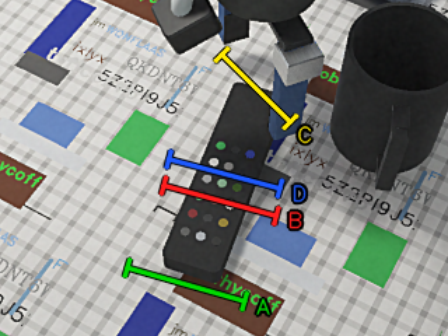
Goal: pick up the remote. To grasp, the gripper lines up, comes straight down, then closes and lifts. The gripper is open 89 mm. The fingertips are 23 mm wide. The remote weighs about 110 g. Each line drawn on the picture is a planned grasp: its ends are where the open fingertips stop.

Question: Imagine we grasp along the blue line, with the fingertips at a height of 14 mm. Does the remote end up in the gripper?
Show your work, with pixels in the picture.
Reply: Open fingertips: (168, 159) and (279, 188)
Way in: clear.
The fingers overlap it by 4 mm from their tips.
Width at the pads: 44 mm
Once gripped, the pads press on it head-on.
Weight: about 110 g
Center of mass: (226, 176), 1 mm horizontally from the middle of where it's gripped
The pads can hold that.
Answer: Yes.
